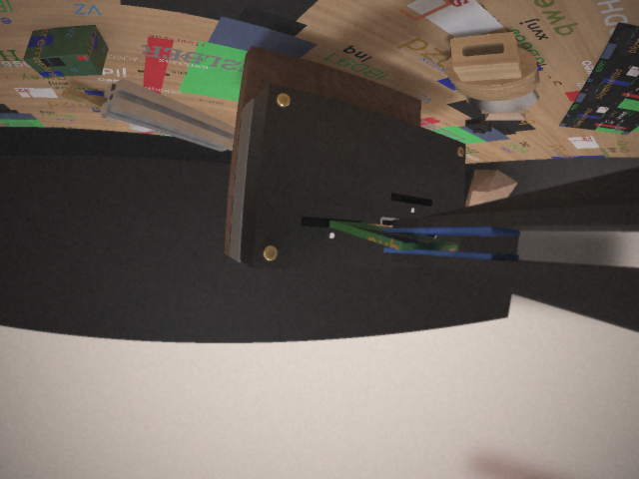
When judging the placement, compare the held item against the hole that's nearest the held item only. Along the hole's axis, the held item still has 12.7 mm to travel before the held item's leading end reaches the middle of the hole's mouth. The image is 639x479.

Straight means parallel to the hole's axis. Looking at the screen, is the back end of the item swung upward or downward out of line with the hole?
downward
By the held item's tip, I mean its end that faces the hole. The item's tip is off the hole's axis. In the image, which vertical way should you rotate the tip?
Down
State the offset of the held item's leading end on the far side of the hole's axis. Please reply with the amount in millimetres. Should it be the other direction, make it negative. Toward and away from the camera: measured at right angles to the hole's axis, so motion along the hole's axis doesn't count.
2.9
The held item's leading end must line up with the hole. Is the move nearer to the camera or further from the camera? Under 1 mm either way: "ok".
Nearer
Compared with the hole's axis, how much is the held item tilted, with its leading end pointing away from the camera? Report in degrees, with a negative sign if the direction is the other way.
-3
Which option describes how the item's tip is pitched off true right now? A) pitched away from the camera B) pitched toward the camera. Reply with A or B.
B
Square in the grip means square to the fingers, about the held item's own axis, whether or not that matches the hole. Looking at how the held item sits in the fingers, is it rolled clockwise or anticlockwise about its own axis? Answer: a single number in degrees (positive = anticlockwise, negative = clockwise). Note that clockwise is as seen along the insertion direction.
1
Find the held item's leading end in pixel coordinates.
[359, 225]
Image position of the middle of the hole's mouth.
[332, 223]
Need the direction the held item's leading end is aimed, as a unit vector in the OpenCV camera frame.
[-0.51, -0.21, 0.84]
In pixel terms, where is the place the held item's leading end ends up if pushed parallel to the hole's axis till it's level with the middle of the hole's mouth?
[339, 224]
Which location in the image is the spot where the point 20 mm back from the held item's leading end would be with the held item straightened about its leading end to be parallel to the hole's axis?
[399, 229]
